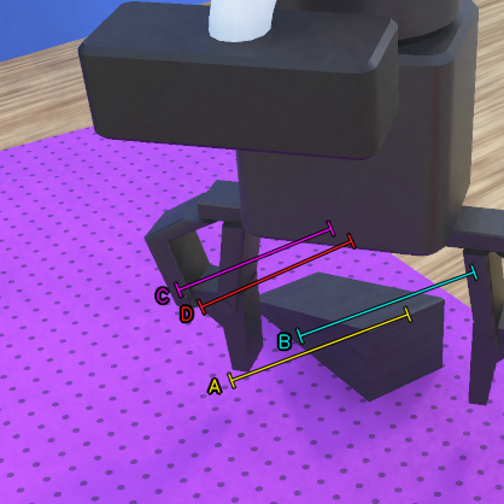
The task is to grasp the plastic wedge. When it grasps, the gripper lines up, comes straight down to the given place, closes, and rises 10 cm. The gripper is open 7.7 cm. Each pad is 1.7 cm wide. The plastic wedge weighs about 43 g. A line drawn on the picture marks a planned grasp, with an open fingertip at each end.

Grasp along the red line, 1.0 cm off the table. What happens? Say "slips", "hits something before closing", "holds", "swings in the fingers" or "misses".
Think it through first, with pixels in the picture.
Open fingertips: (201, 306) and (351, 241)
Way in: clear.
Between the pads: nothing. They close 0.4 cm short of it.
Answer: misses
